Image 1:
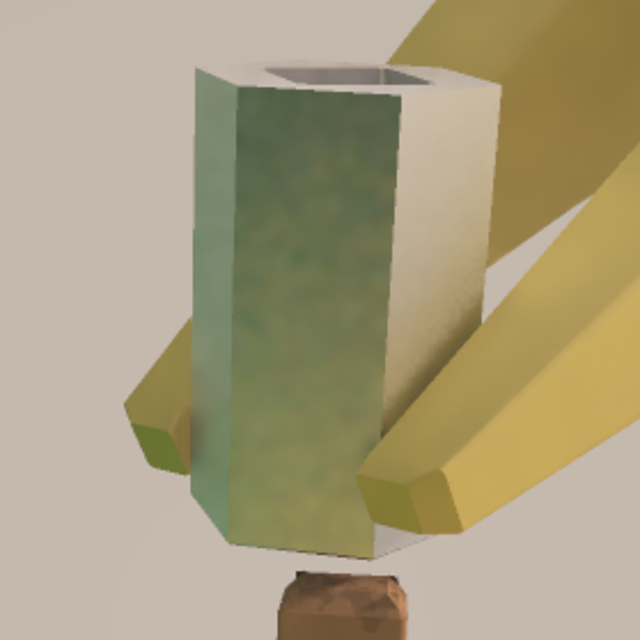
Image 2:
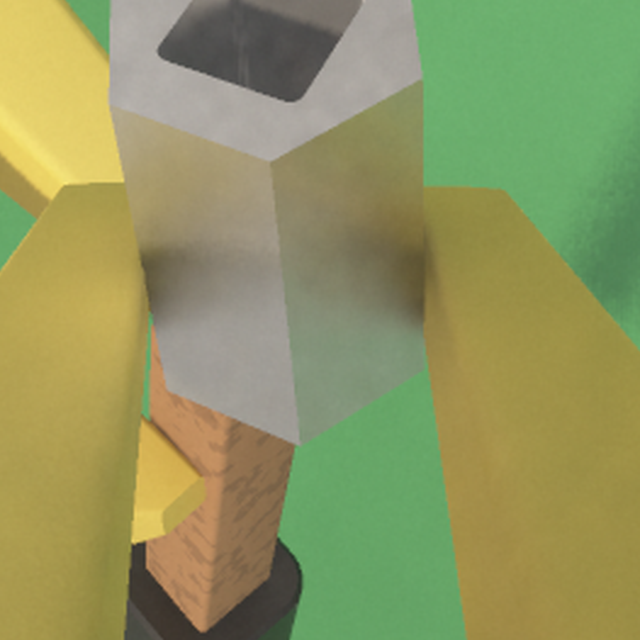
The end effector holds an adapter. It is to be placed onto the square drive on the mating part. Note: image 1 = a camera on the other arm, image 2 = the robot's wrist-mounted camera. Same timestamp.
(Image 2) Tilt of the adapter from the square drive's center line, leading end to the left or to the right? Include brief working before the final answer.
Leading end at [291, 319]
30 mm back along its center line: [263, 46]
If it were straight, that would be at [328, 101]
The difference has a component of 72.3 px to the left
At about 16.32 px/mm, that's 72.3 / 16.32 = 4.4 mm
Its tail end leans asin(4.4 / 30) = 8° that way, so its leading end points to the right
=> right
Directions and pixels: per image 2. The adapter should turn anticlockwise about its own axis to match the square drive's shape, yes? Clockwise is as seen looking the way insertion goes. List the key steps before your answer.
Across its leading end, its midline runs from [173, 273] to [416, 368]
Matched to the square drive, that would run from [205, 240] to [386, 405]
So it's rolled about 22° anticlockwise
=> no
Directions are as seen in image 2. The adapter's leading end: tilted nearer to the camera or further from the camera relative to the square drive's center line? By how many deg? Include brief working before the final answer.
If it were straight, the adapter would be seen about 26° from end-on
It's seen about 34° from end-on
Its tail end leans 34 - 26 = 8° further from the camera, so its leading end points nearer to the camera
=> nearer, 8°
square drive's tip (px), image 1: [345, 582]
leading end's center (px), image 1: [324, 511]
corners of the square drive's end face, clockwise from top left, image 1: [296, 569], [397, 574], [397, 595], [290, 589]
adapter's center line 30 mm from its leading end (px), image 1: [344, 105]
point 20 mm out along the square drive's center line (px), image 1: [359, 312]
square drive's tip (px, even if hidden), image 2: [234, 325]
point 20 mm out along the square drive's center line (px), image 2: [249, 196]
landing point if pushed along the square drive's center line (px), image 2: [287, 346]
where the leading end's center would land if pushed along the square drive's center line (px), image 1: [321, 570]
